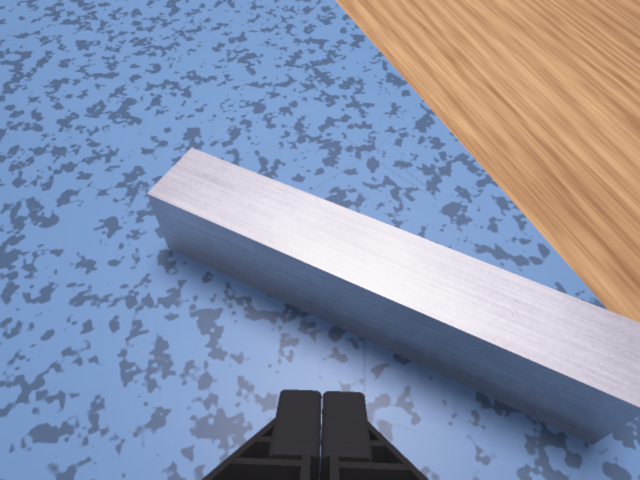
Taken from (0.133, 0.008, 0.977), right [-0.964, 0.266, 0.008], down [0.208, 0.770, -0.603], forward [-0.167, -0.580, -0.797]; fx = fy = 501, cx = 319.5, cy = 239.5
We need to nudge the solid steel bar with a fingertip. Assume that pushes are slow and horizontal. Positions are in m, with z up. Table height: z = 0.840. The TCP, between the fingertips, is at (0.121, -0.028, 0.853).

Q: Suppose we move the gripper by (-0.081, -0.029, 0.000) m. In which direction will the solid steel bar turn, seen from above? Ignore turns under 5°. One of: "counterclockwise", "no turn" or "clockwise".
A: counterclockwise
